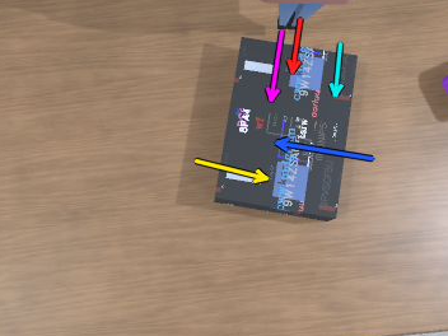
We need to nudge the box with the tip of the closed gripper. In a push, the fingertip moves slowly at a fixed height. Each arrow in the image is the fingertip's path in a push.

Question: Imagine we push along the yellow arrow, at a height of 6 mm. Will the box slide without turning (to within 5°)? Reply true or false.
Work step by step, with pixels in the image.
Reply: The push goes from (196, 161) to (266, 178).
In the image, it goes mostly right.
The center of mass is at (284, 129). Projected to the push's height, it's at (282, 133).
The push's line passes below the center of mass.
Pushing right, below the center of mass, turns it counterclockwise.
Answer: false
